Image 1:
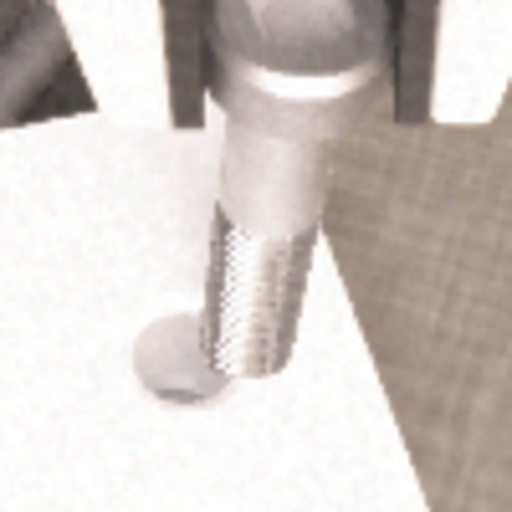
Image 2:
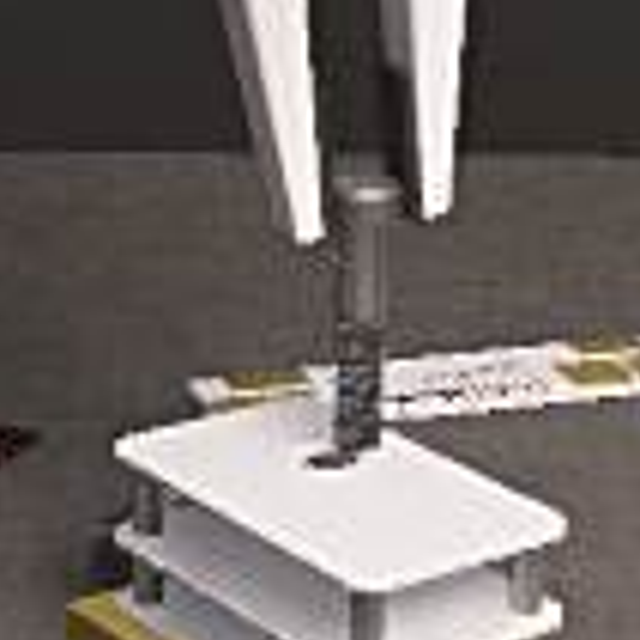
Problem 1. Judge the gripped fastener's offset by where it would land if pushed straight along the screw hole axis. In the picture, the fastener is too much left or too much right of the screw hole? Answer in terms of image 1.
Too much right

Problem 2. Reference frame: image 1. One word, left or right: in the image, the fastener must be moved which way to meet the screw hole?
left

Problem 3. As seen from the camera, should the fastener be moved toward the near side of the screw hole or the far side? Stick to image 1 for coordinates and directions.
near

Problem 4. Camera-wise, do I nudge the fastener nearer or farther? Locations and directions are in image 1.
nearer
